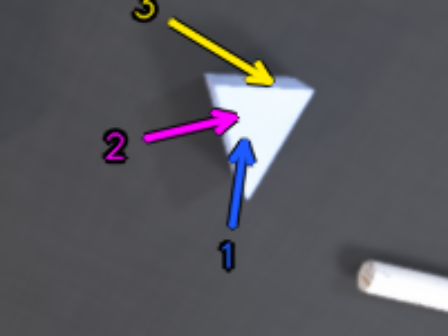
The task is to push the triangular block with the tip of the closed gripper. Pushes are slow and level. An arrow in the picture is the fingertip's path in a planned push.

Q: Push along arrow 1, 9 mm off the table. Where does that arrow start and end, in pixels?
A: From (232, 225) to (244, 142)

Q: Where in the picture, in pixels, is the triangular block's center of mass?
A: (251, 119)

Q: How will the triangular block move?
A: It slides along with almost no turn.
